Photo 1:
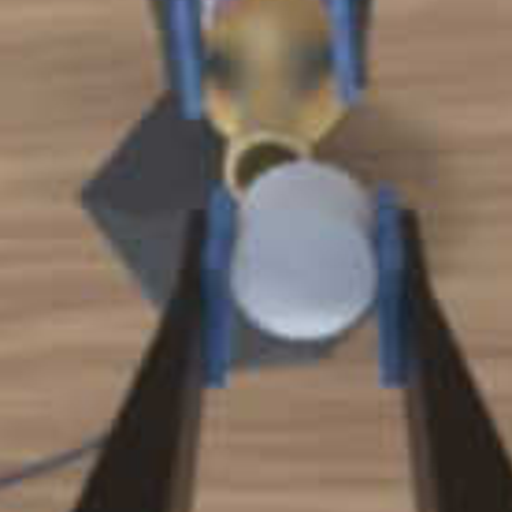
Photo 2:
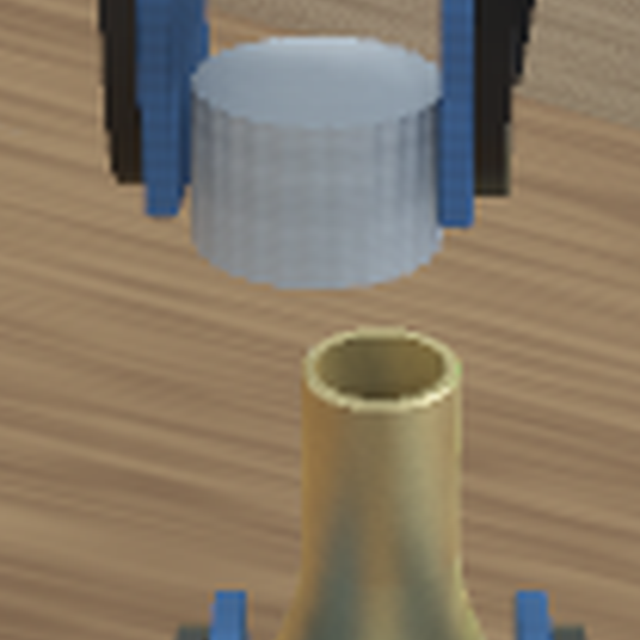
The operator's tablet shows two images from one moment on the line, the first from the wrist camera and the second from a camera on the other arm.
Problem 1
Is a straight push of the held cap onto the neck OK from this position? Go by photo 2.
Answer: Not yet. Move the held cap 4.5 mm right and 3.1 mm closer to the camera. Then guide it straight on.
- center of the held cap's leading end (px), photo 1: (305, 224)
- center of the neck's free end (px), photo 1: (269, 174)
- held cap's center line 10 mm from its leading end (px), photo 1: (303, 265)
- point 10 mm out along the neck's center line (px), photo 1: (267, 209)
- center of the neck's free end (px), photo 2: (380, 366)
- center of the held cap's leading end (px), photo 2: (317, 235)
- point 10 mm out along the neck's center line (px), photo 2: (380, 240)
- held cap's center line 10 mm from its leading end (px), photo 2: (318, 104)
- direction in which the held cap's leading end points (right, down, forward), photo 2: [-0.02, 0.93, 0.36]
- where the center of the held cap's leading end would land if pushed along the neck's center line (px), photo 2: (318, 345)
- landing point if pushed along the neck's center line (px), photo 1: (304, 193)
